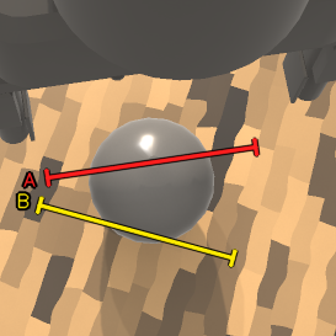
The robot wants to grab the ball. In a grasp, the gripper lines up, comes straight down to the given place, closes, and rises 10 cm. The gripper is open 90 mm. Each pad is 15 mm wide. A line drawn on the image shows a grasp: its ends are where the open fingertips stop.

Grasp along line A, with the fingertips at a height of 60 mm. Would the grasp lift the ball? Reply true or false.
false
